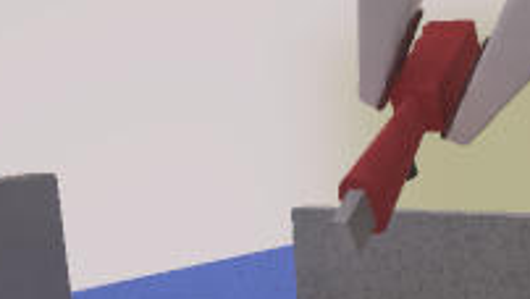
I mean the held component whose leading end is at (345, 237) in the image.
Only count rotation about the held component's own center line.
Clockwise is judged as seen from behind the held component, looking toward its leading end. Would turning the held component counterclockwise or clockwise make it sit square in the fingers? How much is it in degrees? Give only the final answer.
28° counterclockwise
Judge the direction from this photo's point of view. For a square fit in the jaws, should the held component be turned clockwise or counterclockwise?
clockwise
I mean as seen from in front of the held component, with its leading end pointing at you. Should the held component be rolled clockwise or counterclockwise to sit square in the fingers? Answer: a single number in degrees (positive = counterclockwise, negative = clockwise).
-28
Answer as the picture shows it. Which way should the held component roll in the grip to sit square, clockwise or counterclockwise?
clockwise
